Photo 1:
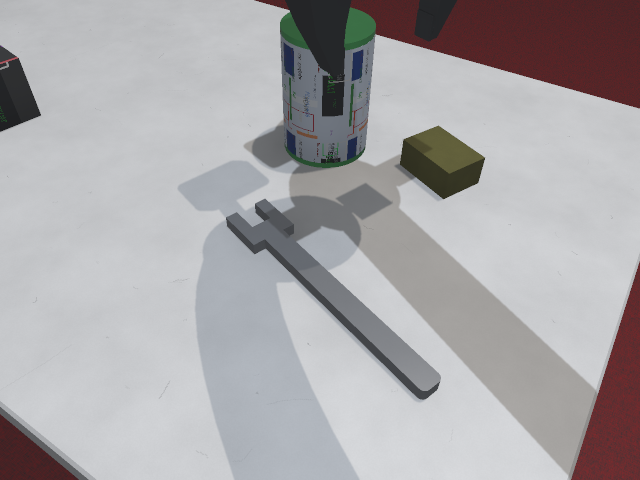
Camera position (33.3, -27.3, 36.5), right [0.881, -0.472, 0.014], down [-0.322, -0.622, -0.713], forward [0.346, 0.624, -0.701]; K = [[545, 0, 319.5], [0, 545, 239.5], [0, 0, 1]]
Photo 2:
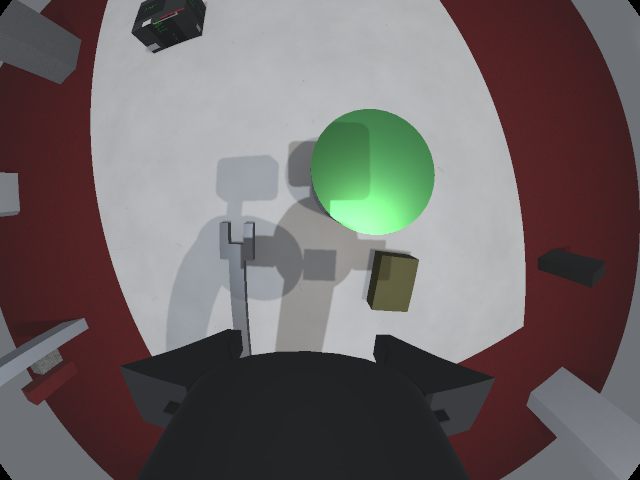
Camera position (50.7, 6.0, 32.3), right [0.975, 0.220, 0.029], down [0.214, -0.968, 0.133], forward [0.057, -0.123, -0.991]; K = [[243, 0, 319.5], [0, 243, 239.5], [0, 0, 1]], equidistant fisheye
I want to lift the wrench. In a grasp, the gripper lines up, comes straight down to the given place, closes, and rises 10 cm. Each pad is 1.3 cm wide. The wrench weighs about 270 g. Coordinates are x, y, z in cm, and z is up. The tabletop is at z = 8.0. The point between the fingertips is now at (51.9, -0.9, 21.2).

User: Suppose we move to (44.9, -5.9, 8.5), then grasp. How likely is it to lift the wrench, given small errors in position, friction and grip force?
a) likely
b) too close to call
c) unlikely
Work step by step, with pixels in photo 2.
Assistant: Open fingertips: (208, 302) and (269, 308)
Their height above the table: 0.5 cm
Way in: clear.
The fingers overlap it by 0.5 cm from their tips.
Width at the pads: 1.5 cm
Once gripped, the pads press on it head-on.
Weight: about 270 g
Center of mass: (239, 304), 0.2 cm horizontally from the middle of where it's gripped
The pads can hold that.
Answer: a

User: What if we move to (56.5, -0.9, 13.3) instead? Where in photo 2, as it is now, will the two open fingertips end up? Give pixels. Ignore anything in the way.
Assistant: (320, 303) and (401, 303)

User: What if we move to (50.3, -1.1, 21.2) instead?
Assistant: (214, 335) and (345, 343)
